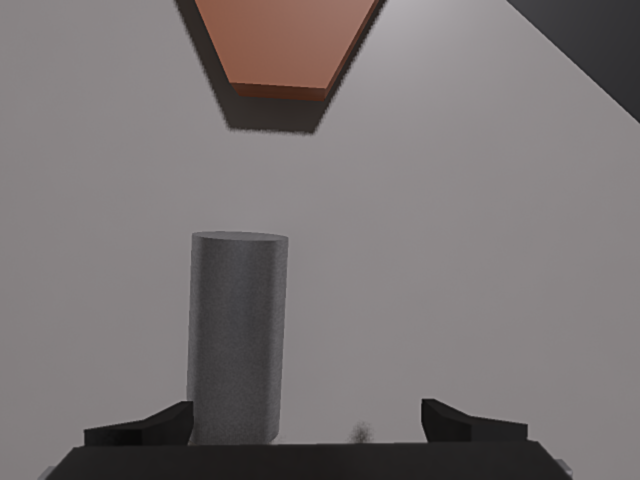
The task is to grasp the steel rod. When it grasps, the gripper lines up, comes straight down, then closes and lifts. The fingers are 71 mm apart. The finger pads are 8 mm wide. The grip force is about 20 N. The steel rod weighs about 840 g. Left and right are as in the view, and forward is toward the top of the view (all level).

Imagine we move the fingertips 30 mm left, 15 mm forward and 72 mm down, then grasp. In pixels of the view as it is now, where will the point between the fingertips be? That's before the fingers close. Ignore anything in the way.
(239, 313)

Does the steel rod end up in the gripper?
Yes.
